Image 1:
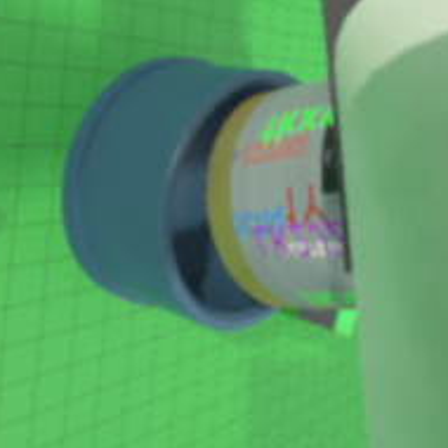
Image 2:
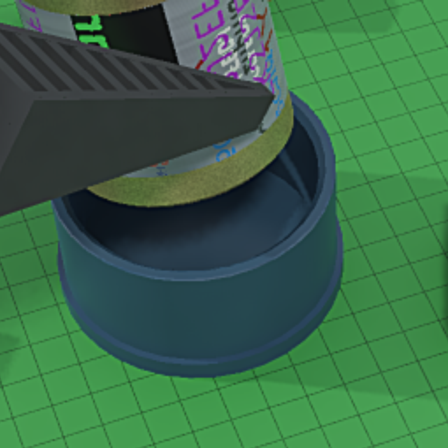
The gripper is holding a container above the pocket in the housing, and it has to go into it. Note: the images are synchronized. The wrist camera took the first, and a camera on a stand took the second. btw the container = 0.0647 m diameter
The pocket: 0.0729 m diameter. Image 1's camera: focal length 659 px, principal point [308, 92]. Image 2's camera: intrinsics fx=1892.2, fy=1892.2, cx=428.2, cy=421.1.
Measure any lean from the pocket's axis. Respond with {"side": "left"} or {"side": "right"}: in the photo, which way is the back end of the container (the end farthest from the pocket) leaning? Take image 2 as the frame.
{"side": "left"}
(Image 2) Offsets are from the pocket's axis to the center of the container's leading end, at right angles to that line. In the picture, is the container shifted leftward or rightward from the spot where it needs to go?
It's shifted leftward.
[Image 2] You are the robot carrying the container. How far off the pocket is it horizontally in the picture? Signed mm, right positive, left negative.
-1.7 mm
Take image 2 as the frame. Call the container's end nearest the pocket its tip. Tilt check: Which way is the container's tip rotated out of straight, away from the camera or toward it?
The tip is rotated 13° toward the camera.
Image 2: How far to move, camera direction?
2.1 mm toward the camera.
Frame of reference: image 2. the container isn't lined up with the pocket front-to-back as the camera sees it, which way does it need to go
forward, toward the camera
